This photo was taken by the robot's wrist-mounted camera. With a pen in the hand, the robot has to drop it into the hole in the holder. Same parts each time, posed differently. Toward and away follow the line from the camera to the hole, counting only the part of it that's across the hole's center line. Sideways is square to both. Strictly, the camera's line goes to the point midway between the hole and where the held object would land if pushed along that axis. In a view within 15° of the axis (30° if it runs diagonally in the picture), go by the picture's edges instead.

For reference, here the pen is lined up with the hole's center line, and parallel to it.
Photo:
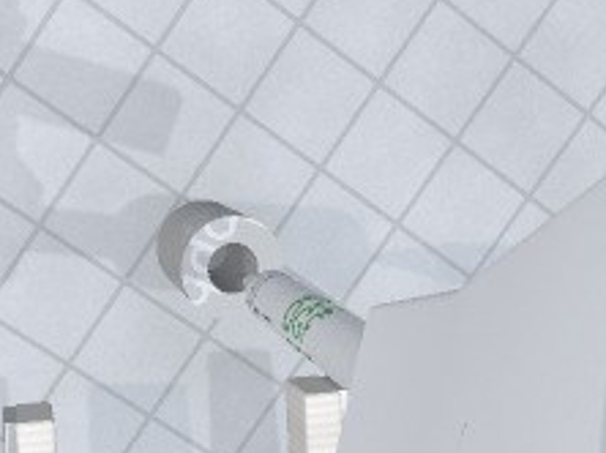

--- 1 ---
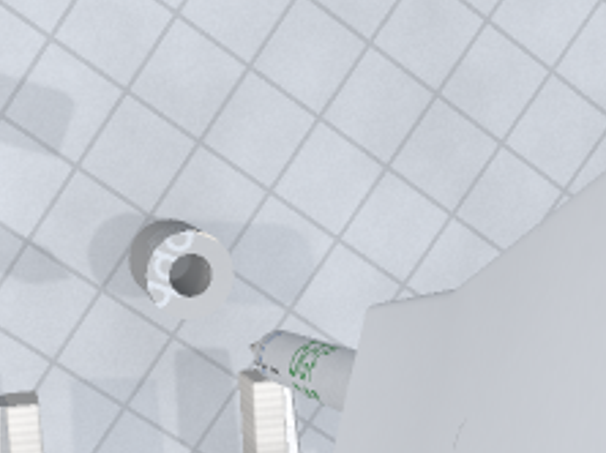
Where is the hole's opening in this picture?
(190, 275)

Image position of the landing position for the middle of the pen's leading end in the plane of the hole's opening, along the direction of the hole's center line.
(201, 304)

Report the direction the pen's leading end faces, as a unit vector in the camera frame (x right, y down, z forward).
[-0.13, -0.09, 0.99]

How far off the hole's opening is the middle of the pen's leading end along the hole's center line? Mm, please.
Hard to tell from nearly end-on: about 43 to 69 mm. A look from the side would settle it.

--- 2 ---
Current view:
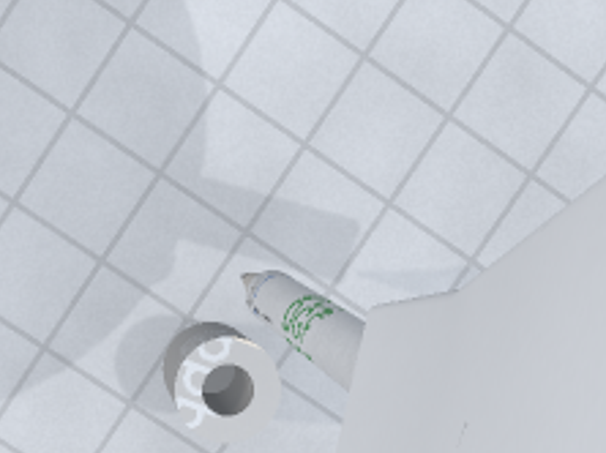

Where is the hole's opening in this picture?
(228, 390)

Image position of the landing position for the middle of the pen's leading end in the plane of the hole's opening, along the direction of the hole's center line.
(242, 275)

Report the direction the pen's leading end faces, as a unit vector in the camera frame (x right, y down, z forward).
[-0.15, -0.23, 0.96]

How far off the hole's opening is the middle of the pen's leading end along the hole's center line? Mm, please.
Hard to tell from nearly end-on: about 0 to 20 mm. A look from the side would settle it.

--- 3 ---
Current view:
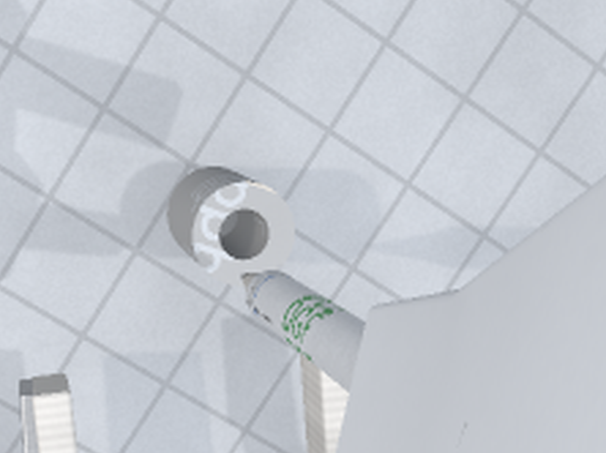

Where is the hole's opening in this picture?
(244, 234)

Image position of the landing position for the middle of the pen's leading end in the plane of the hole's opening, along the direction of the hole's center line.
(232, 266)

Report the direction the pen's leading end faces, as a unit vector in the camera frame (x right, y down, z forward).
[-0.15, -0.23, 0.96]

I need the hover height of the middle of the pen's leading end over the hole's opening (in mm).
10

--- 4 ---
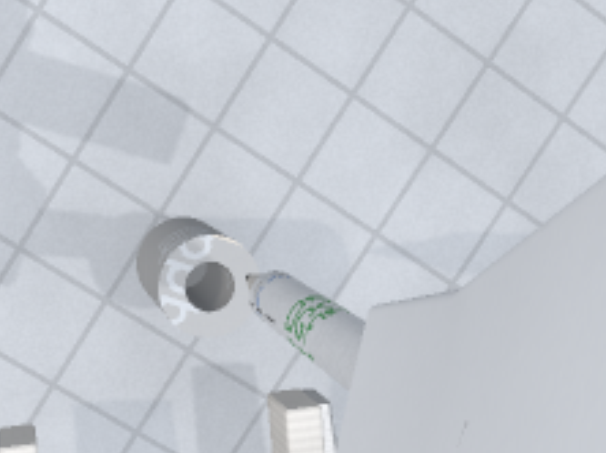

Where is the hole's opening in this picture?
(209, 286)

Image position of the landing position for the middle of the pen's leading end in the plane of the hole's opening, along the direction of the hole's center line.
(235, 268)

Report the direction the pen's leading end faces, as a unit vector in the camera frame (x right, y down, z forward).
[-0.14, -0.23, 0.96]

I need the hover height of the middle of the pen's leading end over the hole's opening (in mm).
10

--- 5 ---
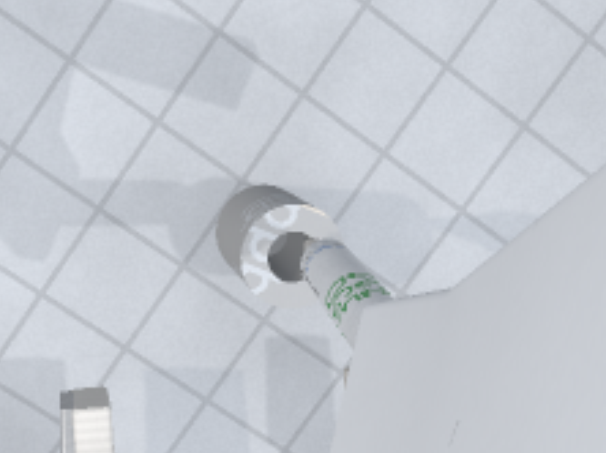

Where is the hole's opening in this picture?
(293, 257)

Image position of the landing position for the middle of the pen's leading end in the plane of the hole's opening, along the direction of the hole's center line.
(299, 233)

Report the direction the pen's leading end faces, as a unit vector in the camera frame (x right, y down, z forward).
[-0.03, -0.30, 0.95]

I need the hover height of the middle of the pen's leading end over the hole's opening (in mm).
6

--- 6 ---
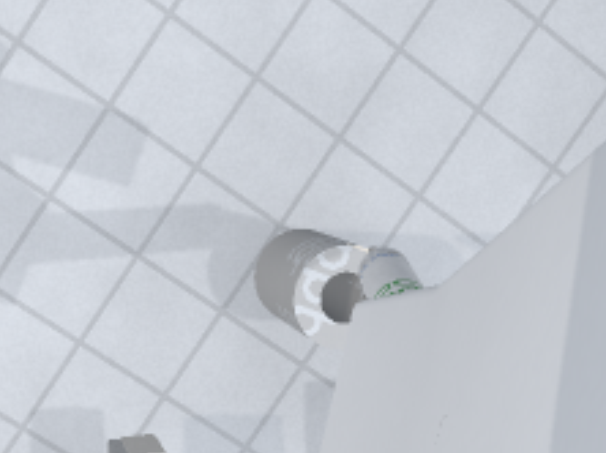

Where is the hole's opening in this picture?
(345, 297)

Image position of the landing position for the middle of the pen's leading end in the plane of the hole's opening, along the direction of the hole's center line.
(364, 246)

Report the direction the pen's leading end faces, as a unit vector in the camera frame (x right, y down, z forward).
[0.08, -0.29, 0.95]

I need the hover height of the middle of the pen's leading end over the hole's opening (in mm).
4

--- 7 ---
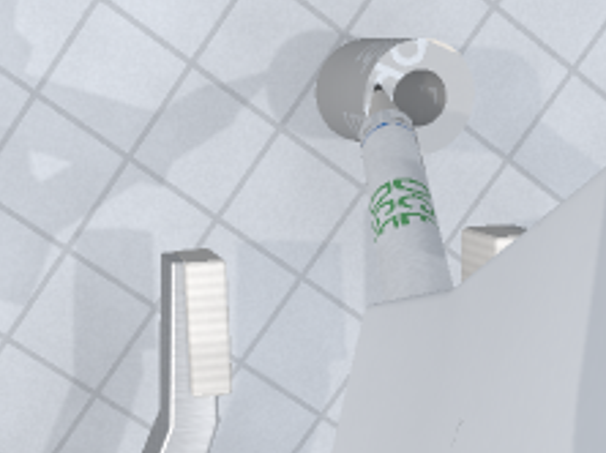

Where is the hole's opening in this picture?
(419, 98)

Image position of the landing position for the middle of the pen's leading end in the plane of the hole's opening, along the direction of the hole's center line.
(375, 85)

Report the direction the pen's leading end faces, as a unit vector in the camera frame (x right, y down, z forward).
[0.08, -0.58, 0.81]

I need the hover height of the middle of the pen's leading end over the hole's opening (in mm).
1
